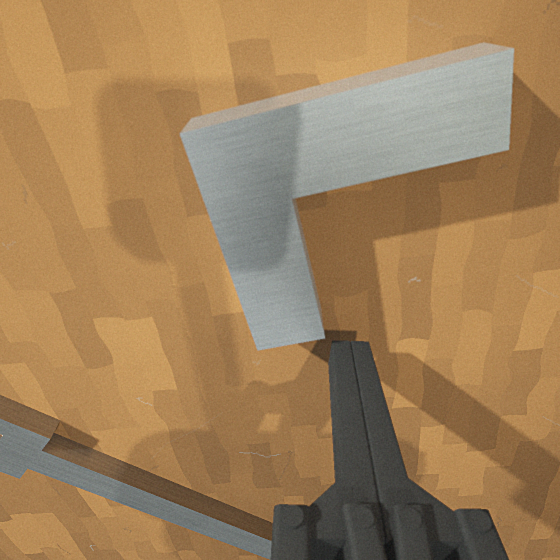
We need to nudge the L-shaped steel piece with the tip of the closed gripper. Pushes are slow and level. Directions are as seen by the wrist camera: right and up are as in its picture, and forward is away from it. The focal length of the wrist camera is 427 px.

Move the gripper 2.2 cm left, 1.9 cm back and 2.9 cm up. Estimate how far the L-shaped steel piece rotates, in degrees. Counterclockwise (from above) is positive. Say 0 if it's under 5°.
-19
